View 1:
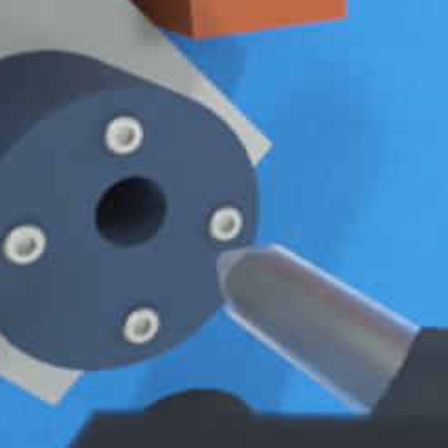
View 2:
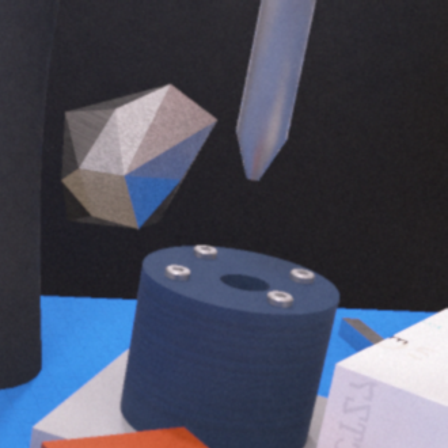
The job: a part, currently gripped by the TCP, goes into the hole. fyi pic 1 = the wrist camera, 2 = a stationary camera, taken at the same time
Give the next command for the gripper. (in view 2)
Shift the part 3 mm right and 1 mm farther from the camera. Then push it straight in.
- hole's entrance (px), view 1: (131, 212)
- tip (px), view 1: (225, 260)
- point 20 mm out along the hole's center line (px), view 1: (184, 247)
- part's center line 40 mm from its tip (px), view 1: (378, 362)
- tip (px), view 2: (252, 178)
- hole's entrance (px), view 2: (245, 282)
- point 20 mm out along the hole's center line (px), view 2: (259, 207)
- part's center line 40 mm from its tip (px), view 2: (285, 13)
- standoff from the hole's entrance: 27 mm
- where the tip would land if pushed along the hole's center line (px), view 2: (232, 281)
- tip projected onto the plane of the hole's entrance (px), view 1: (150, 212)
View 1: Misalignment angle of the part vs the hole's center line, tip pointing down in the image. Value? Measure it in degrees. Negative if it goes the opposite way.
0.0
